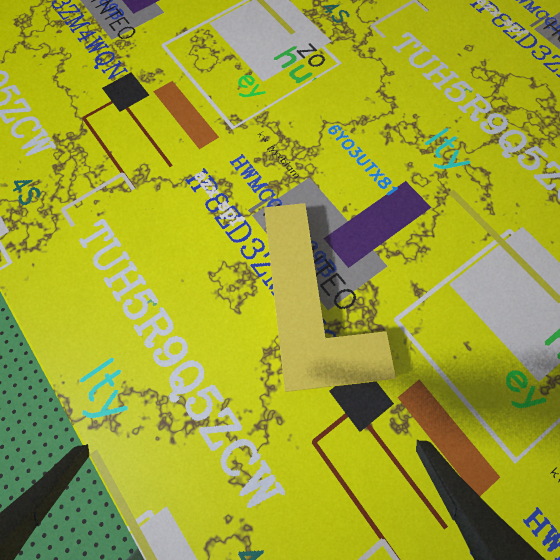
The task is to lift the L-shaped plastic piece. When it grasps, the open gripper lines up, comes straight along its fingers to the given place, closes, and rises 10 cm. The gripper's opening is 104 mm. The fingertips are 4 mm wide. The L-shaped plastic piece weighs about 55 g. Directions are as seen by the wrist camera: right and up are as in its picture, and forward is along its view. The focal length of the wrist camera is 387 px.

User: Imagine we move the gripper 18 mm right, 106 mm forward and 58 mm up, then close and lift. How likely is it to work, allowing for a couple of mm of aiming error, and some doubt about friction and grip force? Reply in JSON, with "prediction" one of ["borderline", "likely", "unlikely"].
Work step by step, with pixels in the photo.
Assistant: Open fingertips: [207, 273] and [383, 270]
Their height above the table: 19 mm
Way in: clear.
Between the pads: nothing. They close 2 mm short of it.
Answer: {"prediction": "unlikely"}

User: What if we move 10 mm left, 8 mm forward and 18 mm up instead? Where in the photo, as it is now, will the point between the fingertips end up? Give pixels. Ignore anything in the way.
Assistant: [225, 385]

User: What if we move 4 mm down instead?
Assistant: [252, 458]

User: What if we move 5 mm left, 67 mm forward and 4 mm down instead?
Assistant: [252, 396]

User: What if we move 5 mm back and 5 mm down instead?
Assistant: [251, 469]

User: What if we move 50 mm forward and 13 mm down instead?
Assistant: [260, 426]

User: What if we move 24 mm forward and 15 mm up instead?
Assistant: [256, 379]

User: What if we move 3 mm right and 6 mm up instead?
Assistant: [262, 429]
